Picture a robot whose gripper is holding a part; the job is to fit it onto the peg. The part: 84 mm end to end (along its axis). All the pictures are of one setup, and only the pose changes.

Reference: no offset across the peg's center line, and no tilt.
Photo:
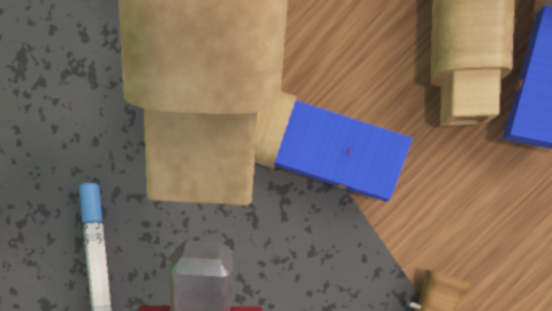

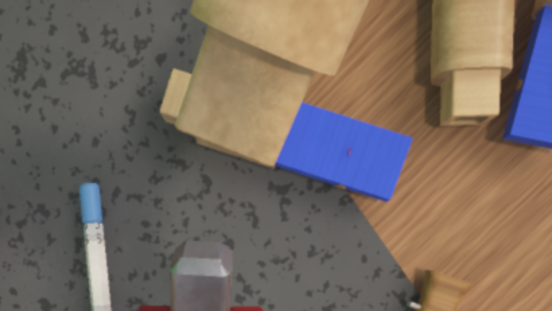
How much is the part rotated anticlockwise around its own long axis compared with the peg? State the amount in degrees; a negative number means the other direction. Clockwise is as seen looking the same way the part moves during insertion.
0
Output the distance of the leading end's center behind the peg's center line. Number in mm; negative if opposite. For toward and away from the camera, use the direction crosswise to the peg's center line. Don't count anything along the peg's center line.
2.4
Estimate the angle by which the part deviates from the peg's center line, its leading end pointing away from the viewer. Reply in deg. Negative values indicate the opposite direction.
-4

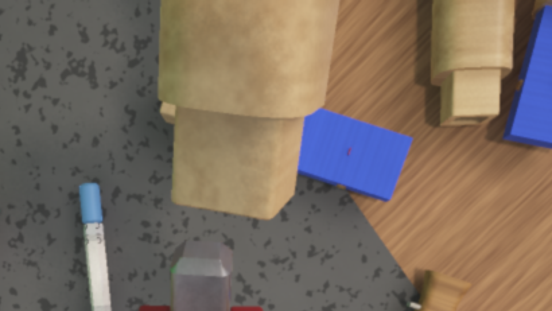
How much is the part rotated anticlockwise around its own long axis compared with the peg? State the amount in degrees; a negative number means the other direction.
-15
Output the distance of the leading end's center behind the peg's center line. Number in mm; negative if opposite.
-3.0
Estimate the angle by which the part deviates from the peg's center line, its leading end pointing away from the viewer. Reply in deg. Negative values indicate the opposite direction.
-7

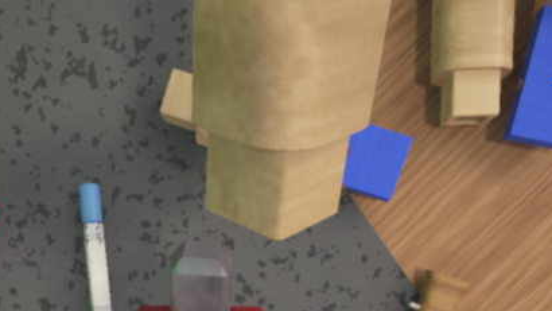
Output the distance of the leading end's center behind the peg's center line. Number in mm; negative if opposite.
-0.7
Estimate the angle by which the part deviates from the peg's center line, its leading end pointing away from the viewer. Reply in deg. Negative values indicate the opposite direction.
0

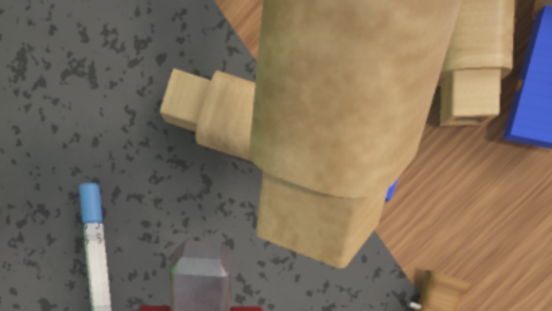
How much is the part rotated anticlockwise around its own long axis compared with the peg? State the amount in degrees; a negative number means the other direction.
-27
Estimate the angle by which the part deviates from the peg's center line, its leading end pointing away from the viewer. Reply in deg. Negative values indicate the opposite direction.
9

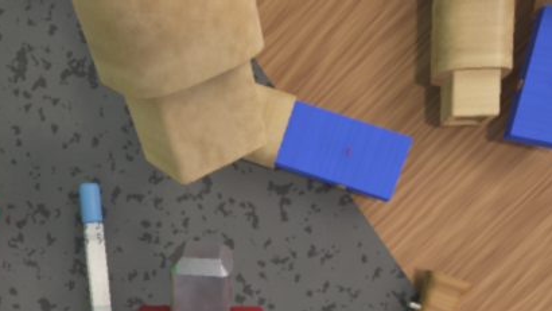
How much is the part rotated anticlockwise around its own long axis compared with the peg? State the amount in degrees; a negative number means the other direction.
32
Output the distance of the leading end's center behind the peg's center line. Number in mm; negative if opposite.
5.2
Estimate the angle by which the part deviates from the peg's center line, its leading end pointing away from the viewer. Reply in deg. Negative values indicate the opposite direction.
4

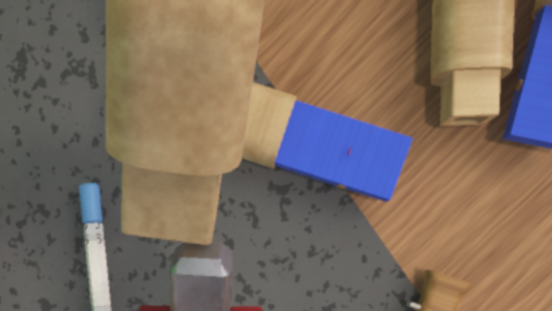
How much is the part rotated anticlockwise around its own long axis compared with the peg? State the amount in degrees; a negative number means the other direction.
0
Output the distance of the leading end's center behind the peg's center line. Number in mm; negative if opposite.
9.2
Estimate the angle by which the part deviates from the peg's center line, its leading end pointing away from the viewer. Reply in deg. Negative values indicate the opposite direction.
4

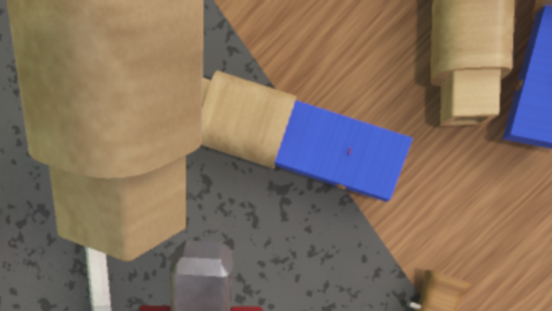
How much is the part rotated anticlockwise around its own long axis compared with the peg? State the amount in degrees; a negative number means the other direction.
-30
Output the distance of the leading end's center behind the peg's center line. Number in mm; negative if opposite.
1.2
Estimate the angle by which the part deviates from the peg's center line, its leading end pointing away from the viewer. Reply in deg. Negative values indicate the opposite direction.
0
